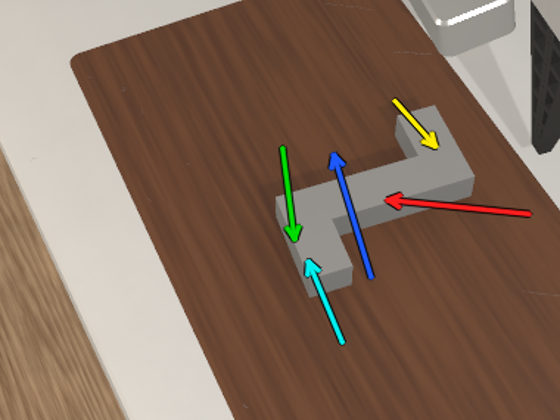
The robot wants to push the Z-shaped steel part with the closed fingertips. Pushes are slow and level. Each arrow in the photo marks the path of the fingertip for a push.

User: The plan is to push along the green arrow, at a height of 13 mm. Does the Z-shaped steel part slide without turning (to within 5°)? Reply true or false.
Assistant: false
